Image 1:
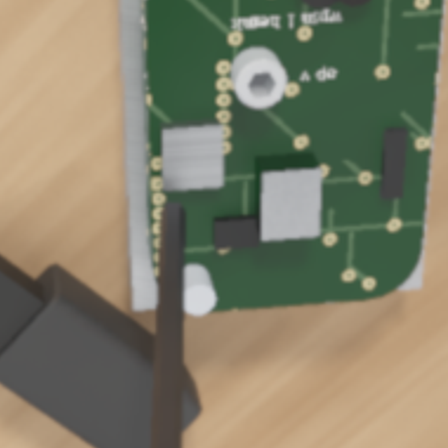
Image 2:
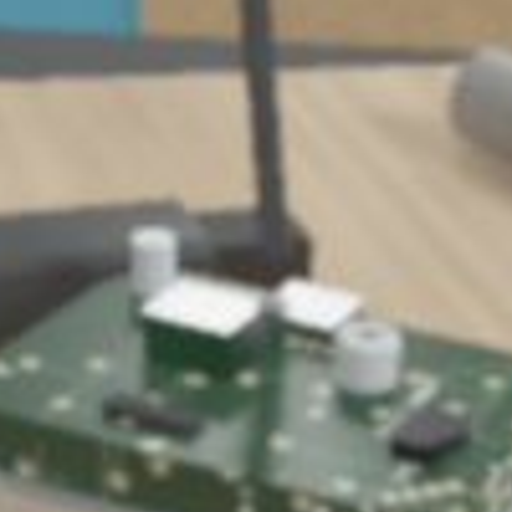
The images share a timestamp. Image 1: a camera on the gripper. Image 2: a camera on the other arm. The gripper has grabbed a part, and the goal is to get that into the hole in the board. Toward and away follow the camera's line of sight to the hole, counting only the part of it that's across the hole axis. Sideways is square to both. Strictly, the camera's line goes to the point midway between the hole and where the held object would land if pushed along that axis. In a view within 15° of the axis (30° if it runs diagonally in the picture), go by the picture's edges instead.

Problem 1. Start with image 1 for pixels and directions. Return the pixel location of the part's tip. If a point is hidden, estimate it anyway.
[173, 210]
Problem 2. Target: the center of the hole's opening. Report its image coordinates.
[261, 85]
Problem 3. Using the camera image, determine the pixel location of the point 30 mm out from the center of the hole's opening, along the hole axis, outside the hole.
[304, 168]
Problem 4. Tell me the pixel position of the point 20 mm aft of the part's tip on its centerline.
[170, 297]
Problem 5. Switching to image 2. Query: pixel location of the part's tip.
[276, 258]
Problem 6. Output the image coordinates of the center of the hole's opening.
[367, 333]
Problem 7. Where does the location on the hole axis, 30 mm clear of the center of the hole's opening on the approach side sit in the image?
[381, 77]
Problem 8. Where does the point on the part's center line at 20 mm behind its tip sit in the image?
[262, 93]
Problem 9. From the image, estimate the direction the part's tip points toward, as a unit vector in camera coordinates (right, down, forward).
[0.04, 0.96, 0.26]
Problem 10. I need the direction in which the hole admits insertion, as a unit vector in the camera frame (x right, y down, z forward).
[-0.09, 0.89, 0.44]
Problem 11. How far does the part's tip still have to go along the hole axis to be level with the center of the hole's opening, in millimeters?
1 mm
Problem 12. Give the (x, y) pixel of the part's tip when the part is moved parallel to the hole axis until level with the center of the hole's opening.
[276, 262]
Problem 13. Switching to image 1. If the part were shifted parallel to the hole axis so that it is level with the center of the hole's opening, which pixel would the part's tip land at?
[172, 209]
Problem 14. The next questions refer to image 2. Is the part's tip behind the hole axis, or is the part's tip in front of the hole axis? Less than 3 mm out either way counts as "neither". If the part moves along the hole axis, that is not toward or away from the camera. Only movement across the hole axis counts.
behind
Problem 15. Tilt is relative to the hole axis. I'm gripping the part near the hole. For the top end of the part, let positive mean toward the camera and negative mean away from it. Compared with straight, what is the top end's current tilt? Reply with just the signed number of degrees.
-12
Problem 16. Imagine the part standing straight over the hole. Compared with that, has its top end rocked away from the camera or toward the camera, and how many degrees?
Away from the camera, 12 degrees.
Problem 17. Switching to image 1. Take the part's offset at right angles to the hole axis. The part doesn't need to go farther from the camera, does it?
No, it doesn't.
